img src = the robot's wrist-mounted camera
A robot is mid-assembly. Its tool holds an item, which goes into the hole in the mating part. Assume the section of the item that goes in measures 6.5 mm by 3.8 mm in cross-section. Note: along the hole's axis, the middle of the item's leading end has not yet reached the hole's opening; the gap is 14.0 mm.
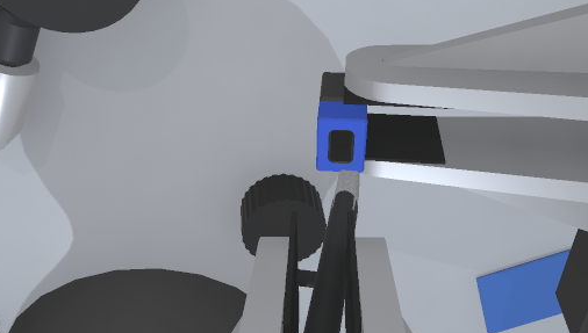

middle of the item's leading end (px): (349, 183)
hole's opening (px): (341, 146)
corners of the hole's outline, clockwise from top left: (330, 130), (353, 131), (351, 162), (329, 161)
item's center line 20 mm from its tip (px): (333, 267)
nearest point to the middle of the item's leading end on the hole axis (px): (339, 186)
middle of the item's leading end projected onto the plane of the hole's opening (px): (350, 143)
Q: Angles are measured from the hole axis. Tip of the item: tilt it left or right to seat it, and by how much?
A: Left by 6°
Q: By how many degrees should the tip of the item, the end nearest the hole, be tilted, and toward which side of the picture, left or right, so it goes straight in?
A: 6° to the left
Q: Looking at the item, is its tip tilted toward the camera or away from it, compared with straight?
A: toward
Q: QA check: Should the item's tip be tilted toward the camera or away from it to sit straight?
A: The tip should be tilted 8° away from the camera.
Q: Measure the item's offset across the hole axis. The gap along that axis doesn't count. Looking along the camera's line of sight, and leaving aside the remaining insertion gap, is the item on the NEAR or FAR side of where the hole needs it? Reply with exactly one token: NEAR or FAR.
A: NEAR
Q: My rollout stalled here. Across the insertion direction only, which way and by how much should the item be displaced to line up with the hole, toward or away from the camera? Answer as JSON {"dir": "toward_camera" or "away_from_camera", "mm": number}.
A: {"dir": "away_from_camera", "mm": 0.8}
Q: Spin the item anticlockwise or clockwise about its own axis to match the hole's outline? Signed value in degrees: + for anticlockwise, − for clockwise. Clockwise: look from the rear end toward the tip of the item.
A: -1
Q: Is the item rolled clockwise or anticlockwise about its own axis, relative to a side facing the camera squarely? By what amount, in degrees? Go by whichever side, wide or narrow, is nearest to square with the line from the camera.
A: 7° anticlockwise
